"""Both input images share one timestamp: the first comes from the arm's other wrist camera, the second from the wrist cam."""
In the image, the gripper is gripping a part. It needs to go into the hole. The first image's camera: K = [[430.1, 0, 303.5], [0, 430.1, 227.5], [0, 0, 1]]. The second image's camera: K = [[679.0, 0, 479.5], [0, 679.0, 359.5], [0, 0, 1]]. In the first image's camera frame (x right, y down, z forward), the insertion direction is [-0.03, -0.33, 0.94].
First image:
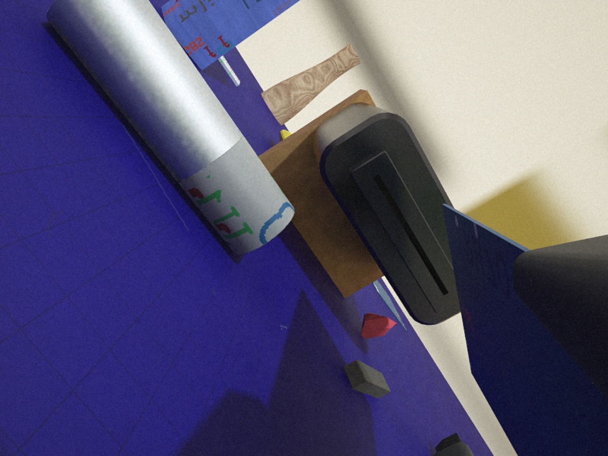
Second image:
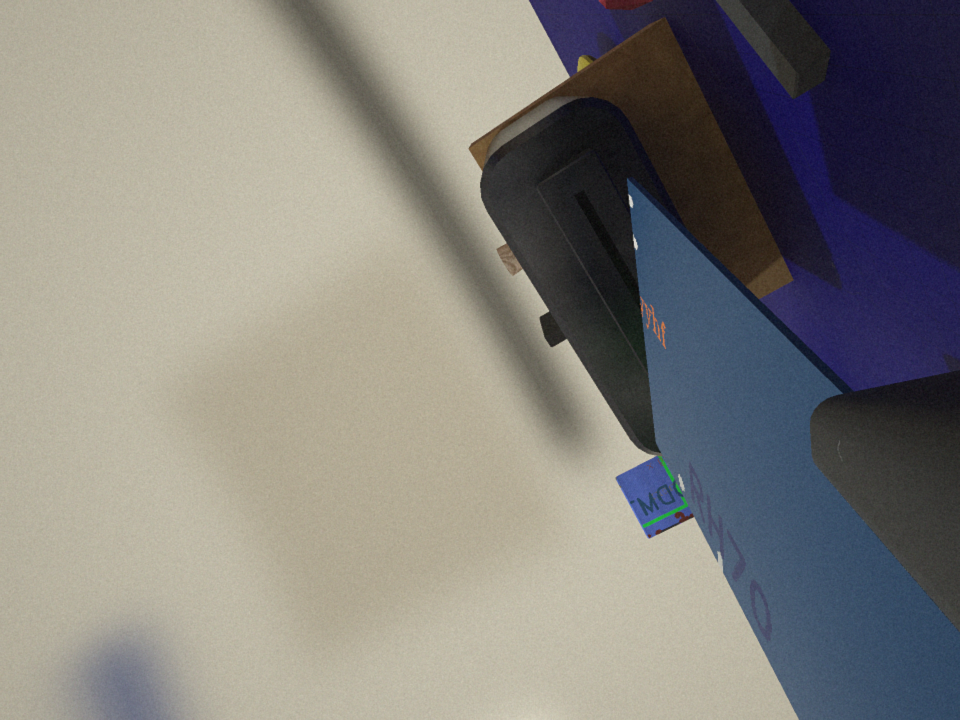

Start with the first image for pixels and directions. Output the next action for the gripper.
Tilt the part's rear end 7 degrees to the right and 9 degrees toward the bottom of the picture, pivoting on its leading end. Turn it 20 degrees anticlockwise, as seen from its rear end. Move the part 6 mm to the left and 5 mm toward the top of the picture. Then guide it straight in.
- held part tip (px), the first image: (458, 290)
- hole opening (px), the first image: (412, 238)
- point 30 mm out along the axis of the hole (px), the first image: (439, 273)
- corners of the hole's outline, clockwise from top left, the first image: (373, 178), (379, 174), (448, 292), (443, 295)
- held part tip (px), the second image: (645, 324)
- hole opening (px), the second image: (640, 299)
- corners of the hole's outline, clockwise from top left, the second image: (574, 196), (583, 190), (699, 392), (690, 397)
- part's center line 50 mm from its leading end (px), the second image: (778, 528)
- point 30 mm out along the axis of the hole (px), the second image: (671, 346)
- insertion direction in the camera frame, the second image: [0.03, -0.37, 0.93]
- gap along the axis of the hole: 32 mm
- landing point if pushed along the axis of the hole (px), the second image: (616, 278)
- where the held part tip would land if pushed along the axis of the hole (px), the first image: (426, 250)
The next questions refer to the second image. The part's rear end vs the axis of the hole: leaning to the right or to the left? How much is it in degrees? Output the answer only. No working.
right, 7 degrees
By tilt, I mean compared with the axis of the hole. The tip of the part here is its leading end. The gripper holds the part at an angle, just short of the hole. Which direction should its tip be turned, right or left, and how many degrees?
Right, 7 degrees
